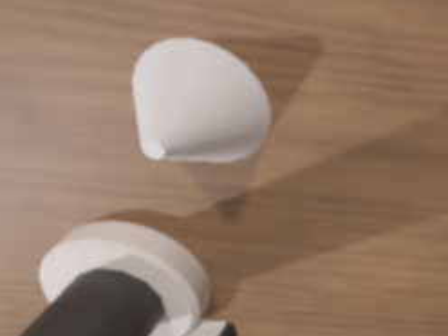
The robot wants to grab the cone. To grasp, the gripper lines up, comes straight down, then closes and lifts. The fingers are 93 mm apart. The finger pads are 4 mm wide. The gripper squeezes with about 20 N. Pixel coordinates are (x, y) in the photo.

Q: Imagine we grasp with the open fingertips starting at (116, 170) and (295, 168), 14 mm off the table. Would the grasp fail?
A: Yes
